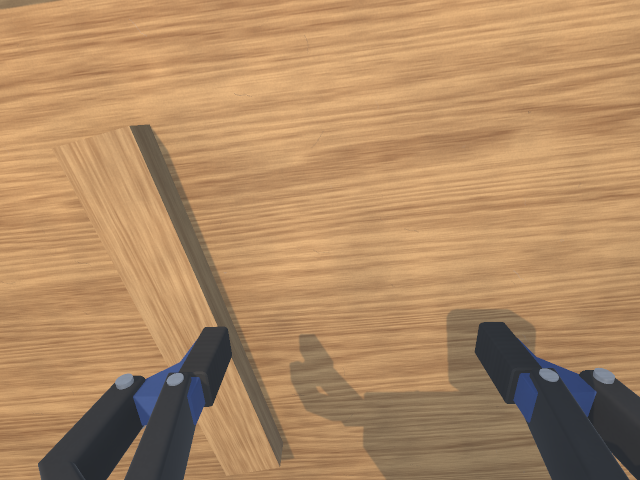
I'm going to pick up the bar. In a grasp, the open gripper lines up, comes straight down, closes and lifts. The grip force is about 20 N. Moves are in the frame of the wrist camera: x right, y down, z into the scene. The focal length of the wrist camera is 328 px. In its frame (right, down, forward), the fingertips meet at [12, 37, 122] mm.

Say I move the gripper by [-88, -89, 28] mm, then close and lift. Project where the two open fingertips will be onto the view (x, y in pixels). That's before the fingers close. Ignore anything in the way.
[56, 130] and [252, 122]

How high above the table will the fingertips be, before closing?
7 mm

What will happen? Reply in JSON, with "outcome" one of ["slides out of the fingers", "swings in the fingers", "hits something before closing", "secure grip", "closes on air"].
{"outcome": "slides out of the fingers"}

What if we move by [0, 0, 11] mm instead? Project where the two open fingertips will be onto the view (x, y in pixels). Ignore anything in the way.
[238, 333] and [462, 329]
